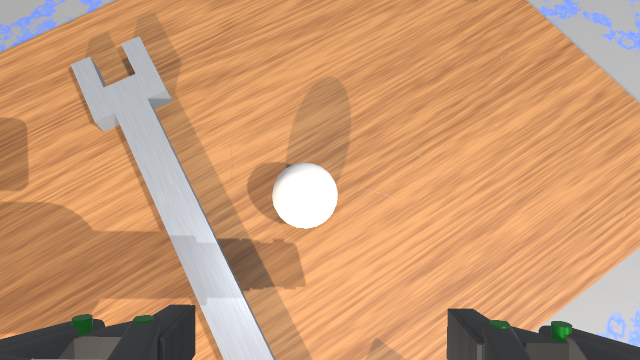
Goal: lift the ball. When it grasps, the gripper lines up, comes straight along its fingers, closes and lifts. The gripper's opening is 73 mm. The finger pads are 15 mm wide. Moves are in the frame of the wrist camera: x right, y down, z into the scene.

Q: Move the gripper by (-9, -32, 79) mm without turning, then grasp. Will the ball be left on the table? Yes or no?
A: Yes
